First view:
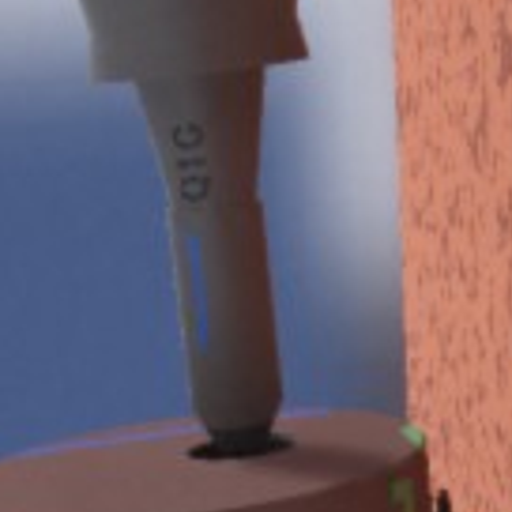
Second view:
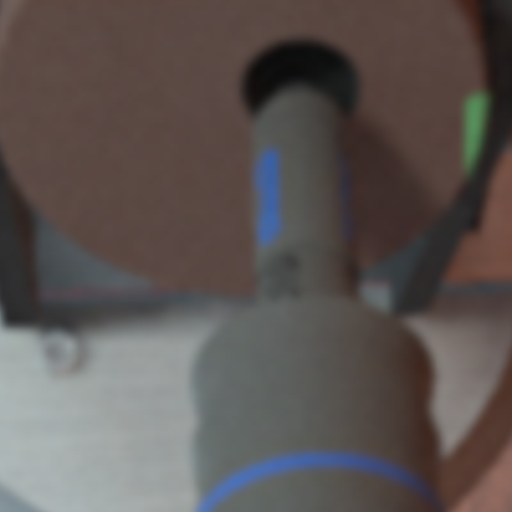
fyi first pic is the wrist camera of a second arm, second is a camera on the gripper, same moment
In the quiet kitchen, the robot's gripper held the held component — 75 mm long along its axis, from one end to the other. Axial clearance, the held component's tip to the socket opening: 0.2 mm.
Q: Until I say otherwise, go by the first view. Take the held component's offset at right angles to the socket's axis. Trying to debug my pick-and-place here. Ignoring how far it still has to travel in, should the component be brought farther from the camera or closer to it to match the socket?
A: Farther
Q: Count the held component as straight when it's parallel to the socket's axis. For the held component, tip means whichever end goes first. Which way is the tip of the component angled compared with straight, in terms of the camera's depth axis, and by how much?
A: Away from the camera, 2.9°
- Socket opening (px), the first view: (242, 446)
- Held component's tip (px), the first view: (242, 446)
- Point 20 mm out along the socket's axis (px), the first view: (210, 182)
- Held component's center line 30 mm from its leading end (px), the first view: (195, 39)
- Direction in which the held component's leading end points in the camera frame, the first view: [0.11, 0.96, 0.27]
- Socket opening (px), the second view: (301, 88)
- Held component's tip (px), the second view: (300, 102)
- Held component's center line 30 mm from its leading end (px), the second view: (314, 408)
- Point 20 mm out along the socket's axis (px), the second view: (308, 272)
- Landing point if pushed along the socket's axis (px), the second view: (300, 100)
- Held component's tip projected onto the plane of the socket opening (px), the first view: (242, 449)
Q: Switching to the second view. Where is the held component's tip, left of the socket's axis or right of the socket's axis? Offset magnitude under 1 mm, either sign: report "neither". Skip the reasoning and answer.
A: neither
